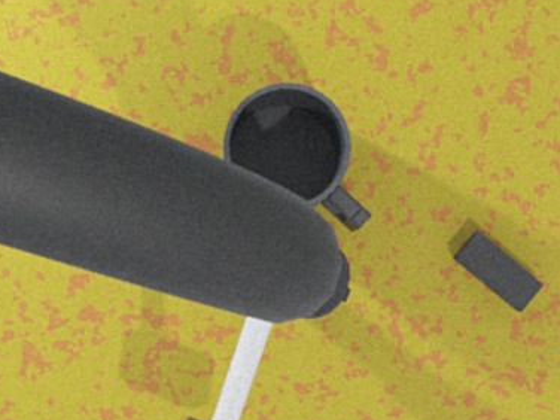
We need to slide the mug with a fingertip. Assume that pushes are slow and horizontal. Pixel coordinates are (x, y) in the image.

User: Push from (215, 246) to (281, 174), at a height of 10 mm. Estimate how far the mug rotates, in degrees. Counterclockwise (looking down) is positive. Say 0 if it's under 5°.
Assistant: 0
